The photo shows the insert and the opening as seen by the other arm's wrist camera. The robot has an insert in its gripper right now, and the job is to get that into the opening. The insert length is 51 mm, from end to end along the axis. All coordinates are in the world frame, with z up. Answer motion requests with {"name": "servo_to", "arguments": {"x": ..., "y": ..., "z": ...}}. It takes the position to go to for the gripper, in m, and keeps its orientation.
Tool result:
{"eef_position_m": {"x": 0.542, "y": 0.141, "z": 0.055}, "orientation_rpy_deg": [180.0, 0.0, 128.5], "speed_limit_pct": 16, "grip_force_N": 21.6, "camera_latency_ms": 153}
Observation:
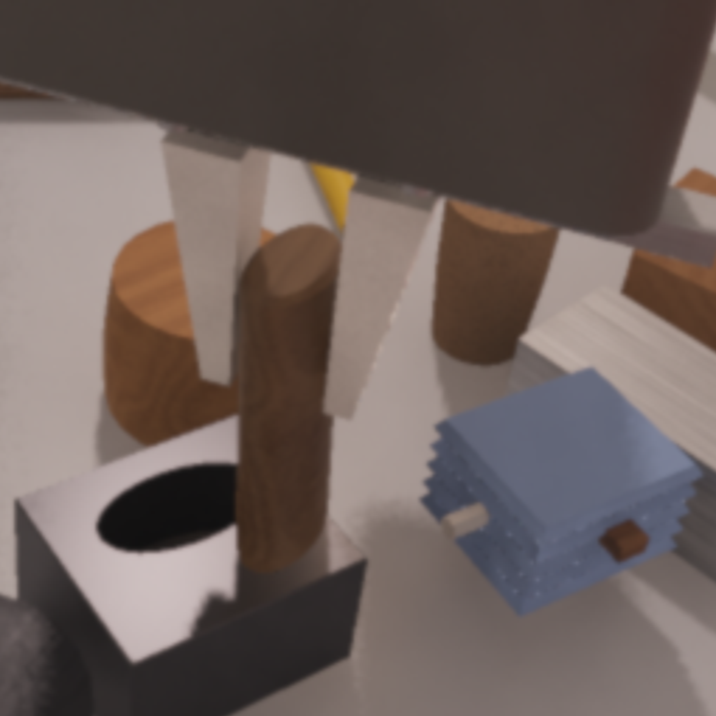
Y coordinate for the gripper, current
0.141 m
